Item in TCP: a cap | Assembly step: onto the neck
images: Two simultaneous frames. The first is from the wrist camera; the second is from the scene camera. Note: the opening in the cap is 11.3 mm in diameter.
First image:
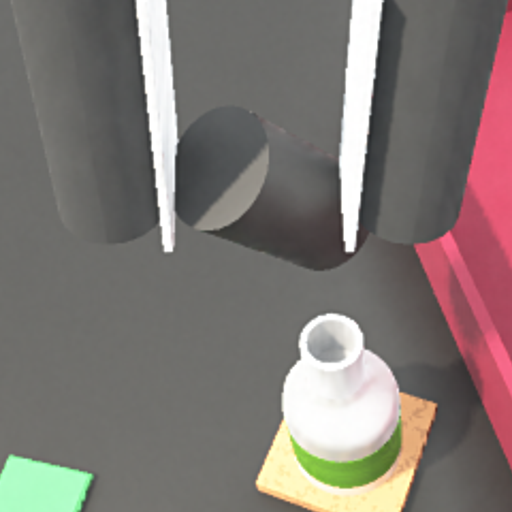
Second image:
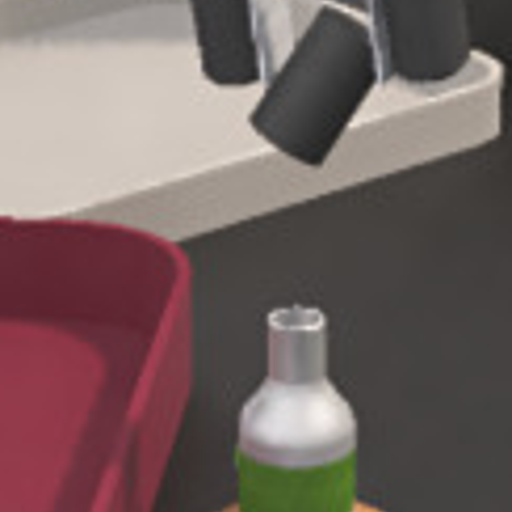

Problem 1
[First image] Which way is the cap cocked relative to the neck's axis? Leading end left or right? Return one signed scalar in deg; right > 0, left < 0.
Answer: +30

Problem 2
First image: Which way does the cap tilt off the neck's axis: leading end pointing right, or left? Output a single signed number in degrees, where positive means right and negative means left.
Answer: +30

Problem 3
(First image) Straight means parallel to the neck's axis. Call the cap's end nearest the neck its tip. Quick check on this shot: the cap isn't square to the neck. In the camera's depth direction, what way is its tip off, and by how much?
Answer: Away from the camera, 15°

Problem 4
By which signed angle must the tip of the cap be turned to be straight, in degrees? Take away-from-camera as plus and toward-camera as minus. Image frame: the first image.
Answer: -15°
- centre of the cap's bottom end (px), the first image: (326, 216)
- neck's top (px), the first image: (331, 341)
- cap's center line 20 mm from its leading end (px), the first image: (237, 176)
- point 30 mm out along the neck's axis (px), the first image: (313, 234)
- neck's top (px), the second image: (296, 318)
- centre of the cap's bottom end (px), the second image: (283, 142)
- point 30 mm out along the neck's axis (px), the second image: (296, 159)
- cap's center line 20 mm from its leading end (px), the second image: (346, 48)
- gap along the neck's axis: 33.0 mm
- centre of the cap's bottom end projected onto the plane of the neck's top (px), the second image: (284, 318)
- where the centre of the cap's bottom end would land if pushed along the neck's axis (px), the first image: (343, 336)

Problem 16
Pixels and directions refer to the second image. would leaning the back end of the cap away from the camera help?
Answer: no

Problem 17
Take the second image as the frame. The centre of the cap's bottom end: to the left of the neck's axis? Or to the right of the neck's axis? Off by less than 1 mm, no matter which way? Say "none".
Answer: left

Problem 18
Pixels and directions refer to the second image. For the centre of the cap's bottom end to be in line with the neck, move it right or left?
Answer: right
